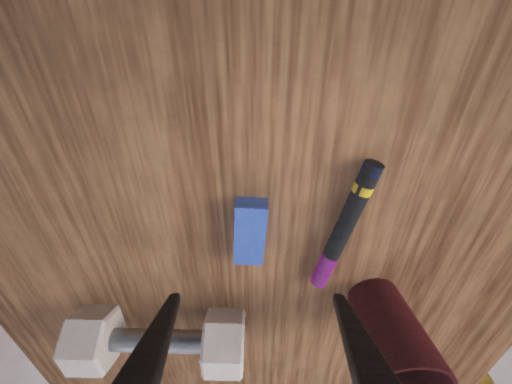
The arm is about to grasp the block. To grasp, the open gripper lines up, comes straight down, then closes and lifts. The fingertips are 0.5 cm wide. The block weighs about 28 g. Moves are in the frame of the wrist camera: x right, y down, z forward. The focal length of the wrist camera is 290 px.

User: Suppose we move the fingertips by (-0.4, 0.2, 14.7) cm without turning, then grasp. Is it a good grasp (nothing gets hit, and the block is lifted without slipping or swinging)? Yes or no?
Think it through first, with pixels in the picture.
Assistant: Open fingertips: (217, 242) and (287, 242)
Their height above the table: 0.8 cm
Way in: clear.
The fingers overlap it by 0.9 cm from their tips.
Width at the pads: 2.7 cm
Once gripped, the pads press on it head-on.
Weight: about 28 g
Center of mass: (249, 232), 1.3 cm horizontally from the middle of where it's gripped
The pads can hold that.
Answer: Yes
